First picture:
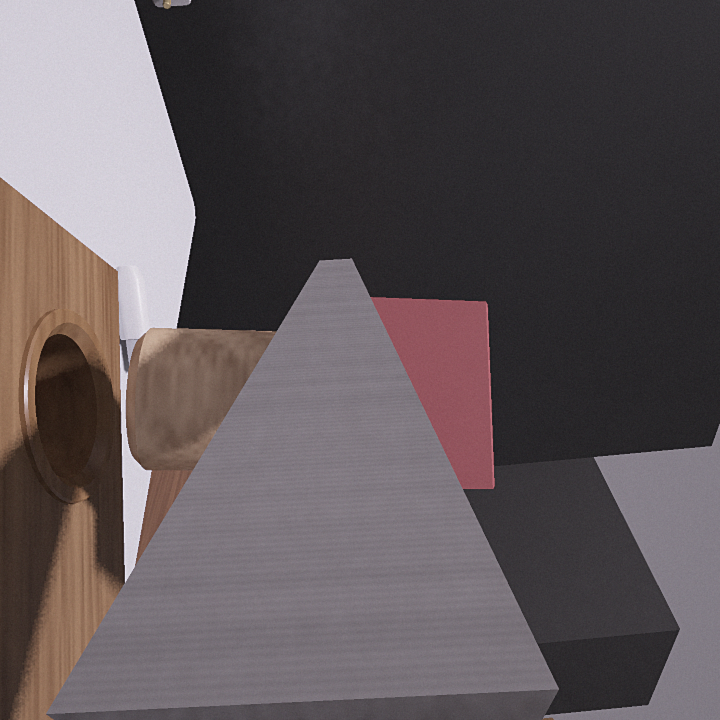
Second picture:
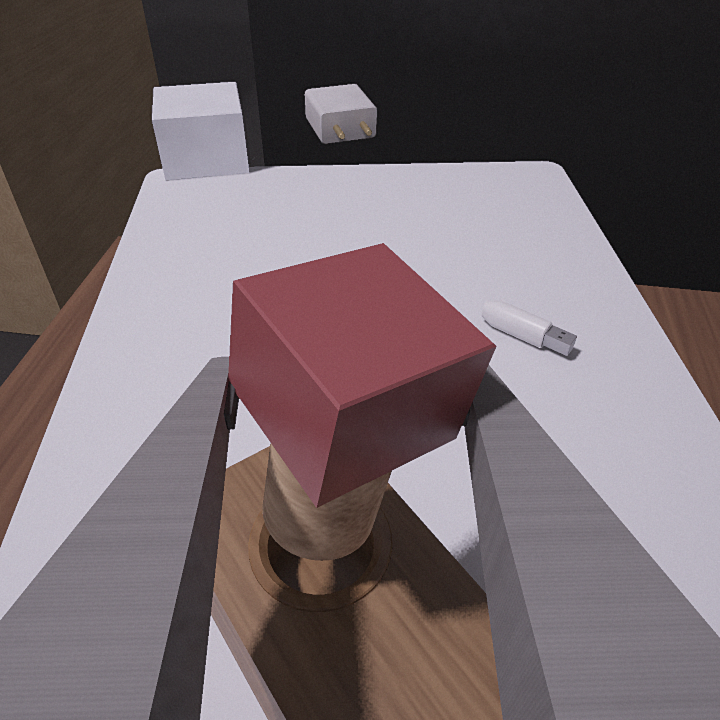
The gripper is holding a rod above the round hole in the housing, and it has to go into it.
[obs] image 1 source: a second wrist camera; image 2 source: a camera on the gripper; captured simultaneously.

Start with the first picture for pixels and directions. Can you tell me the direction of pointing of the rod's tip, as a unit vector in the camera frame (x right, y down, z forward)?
[-0.99, -0.02, -0.14]

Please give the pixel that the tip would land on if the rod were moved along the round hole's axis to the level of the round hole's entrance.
(77, 403)

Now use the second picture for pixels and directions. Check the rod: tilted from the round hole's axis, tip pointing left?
yes

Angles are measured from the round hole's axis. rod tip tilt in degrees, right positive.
-10

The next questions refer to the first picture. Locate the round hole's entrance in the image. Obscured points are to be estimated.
(77, 404)

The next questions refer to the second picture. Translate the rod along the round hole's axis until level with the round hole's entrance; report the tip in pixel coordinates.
(319, 539)

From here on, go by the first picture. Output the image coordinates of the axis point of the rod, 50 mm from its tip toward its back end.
(395, 402)

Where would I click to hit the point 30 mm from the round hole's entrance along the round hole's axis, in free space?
(233, 390)

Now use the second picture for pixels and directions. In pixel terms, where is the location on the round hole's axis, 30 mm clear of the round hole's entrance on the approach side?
(315, 469)

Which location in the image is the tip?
(318, 513)

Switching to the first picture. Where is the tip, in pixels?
(139, 398)

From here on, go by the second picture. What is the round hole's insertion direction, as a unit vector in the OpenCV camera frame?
[-0.01, 0.72, 0.69]

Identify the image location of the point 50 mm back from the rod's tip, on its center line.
(351, 369)

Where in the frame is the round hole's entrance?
(320, 539)
